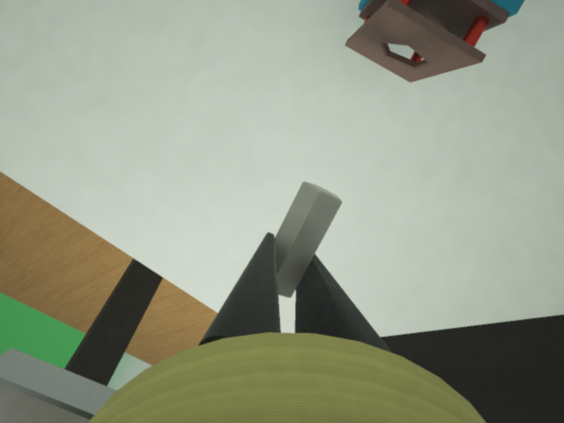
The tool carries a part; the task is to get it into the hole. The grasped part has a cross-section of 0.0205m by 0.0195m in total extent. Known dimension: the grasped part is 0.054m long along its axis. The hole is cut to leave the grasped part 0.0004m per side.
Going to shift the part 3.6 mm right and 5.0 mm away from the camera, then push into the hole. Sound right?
Not yet. Turn the part 5° clockwise, as seen from its rear end. Then make that move, and slide it straight in.
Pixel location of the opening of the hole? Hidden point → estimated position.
(403, 56)
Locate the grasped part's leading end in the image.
(324, 190)
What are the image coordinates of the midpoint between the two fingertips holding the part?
(285, 254)
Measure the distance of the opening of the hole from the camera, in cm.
16.3 cm
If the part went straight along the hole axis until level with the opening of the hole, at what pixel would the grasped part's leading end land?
(397, 48)
